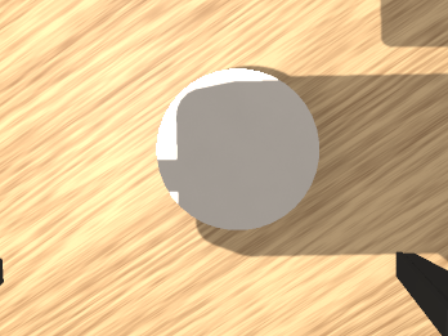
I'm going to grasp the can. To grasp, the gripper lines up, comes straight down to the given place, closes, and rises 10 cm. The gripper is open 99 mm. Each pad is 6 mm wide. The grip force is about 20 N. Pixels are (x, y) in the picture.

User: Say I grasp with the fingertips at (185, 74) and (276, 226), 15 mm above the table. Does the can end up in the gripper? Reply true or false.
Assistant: true
